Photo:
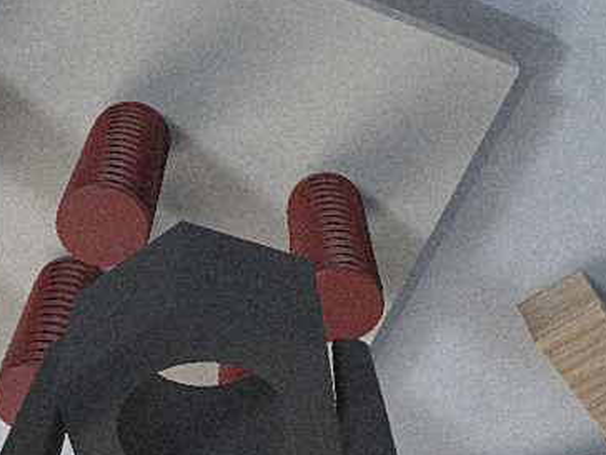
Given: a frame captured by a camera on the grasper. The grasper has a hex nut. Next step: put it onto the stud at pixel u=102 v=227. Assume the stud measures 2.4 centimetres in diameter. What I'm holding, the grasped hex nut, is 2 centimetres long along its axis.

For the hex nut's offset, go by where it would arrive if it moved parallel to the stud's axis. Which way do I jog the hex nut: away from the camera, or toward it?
away
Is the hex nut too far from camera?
No
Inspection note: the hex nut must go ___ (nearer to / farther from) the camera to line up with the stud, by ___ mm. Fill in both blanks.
Farther from, 26 mm
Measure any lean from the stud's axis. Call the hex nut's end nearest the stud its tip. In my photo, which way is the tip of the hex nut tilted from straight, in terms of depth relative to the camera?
Toward the camera
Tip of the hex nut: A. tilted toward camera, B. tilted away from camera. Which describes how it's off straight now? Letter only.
A
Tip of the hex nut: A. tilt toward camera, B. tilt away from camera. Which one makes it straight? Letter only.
B
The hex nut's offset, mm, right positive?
24 mm
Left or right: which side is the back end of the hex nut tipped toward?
Right
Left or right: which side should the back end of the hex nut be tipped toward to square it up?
Left
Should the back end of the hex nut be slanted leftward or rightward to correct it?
It should be slanted leftward.
